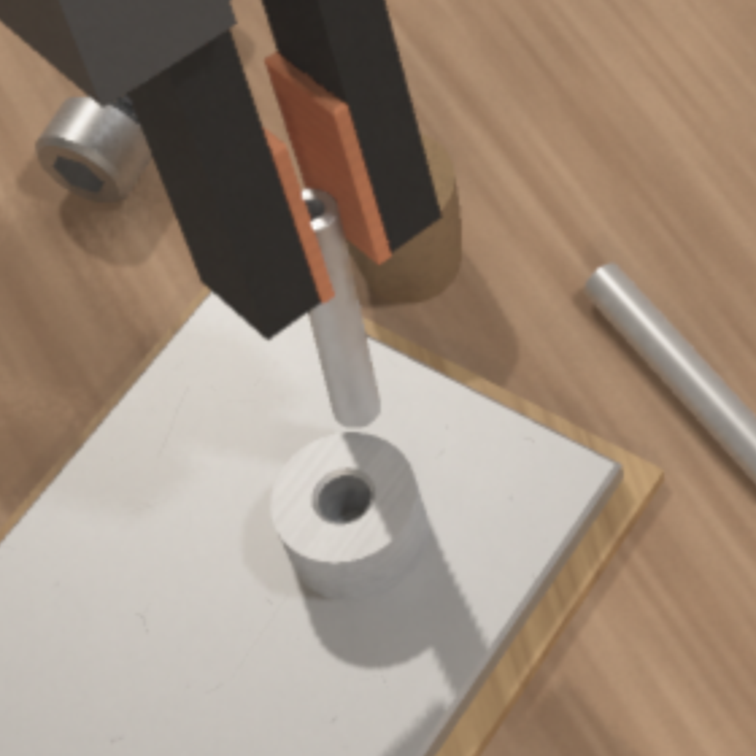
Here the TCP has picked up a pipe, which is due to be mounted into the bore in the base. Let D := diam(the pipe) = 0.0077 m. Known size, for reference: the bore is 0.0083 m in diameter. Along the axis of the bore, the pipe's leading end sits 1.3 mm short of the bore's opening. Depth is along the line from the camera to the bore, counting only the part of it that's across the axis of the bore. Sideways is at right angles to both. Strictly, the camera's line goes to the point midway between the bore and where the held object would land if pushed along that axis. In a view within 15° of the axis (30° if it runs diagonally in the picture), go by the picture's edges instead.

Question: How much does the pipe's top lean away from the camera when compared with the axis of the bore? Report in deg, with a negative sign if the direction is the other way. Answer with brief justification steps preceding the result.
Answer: If it were straight, the pipe would be seen about 32° from end-on
It's seen about 34° from end-on
Its top leans 34 - 32 = 2° further from the camera, so its leading end points nearer to the camera
So: 2

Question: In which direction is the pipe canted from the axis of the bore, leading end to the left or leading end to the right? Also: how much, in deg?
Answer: Left, 3°

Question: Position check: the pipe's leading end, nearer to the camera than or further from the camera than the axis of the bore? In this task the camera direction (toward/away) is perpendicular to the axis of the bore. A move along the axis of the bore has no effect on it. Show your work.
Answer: Leading end at (356, 408), bore at (343, 496)
Gap along the axis ≈ 1.3 mm
Pushed straight in, it lands at (358, 412)
Its miss has a component of 73.5 px further from the camera
Scale that way ≈ 5.46 px/mm
Offset = 73.5 / 5.46 = 13.5 mm
So: Further

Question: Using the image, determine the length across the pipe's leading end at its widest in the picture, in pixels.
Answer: 49 px

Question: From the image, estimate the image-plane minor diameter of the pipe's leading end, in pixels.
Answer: 40 px

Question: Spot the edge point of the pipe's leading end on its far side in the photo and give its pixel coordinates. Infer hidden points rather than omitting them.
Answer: (350, 389)

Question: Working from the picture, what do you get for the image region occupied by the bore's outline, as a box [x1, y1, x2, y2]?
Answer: [316, 472, 370, 519]

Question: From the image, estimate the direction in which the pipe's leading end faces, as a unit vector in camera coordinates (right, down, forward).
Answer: [-0.02, 0.62, 0.78]

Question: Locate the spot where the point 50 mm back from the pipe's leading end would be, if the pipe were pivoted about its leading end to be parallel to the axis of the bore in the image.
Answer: (296, 232)
